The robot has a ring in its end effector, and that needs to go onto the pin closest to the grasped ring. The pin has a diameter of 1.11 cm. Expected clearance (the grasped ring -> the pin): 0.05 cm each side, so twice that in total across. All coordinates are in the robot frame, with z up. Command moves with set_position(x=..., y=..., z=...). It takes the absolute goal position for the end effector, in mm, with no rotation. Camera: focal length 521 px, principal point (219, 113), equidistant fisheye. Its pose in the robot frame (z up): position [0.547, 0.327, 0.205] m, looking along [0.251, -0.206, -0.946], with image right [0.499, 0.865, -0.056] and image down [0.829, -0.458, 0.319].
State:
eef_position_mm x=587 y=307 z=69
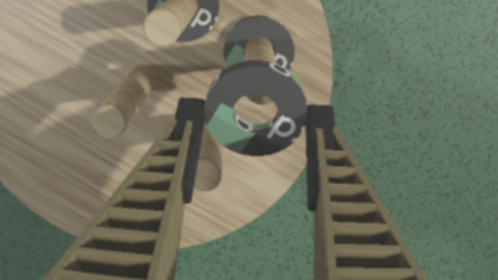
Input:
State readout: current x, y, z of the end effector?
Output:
x=587 y=307 z=69
